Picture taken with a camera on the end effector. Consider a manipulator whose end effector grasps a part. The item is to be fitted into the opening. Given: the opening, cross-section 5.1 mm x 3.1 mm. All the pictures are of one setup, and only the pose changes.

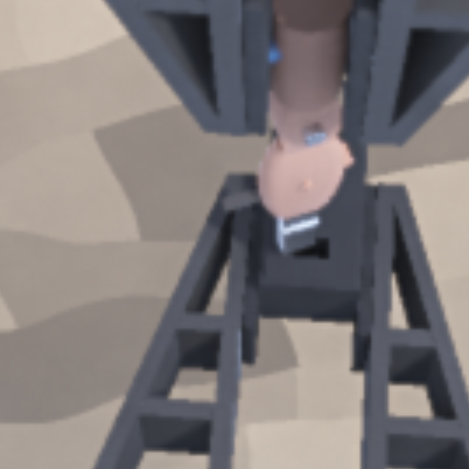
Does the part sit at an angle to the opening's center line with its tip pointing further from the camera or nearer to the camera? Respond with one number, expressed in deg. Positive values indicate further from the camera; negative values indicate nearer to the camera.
1

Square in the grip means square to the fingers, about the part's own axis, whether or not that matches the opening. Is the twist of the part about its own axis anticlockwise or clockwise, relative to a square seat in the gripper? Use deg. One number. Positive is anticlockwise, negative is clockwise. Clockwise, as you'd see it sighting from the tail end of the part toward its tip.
23
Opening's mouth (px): (310, 247)
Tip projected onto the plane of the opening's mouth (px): (295, 246)

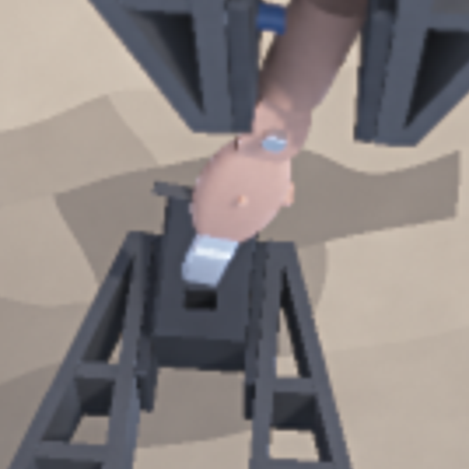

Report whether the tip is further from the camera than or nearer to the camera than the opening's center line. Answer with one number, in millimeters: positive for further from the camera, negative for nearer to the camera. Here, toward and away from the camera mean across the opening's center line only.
-3

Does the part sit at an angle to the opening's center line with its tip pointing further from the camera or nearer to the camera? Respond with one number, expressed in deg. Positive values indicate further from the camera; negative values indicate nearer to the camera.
-1
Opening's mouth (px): (199, 300)
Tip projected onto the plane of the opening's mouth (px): (204, 318)
